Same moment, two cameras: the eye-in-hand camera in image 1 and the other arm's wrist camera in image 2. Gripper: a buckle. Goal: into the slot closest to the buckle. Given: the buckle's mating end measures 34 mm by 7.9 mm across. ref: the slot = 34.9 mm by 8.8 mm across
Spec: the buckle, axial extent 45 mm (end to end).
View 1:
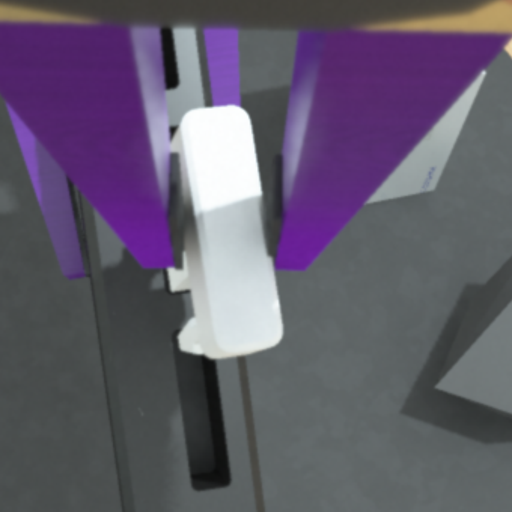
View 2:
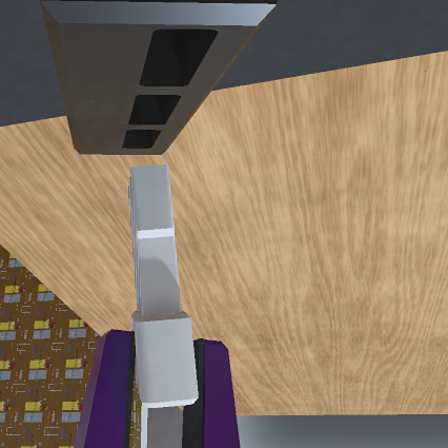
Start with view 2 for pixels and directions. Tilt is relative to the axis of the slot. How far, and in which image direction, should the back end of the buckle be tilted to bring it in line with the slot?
4° to the left

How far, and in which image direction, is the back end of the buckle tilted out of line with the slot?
4° to the right

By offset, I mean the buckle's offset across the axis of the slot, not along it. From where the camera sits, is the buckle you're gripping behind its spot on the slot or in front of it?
Behind

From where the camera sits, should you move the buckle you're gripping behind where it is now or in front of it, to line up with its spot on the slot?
In front

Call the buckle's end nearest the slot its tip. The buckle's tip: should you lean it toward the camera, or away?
toward

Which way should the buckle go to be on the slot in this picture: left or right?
right

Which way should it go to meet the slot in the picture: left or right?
Right

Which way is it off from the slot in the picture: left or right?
Left
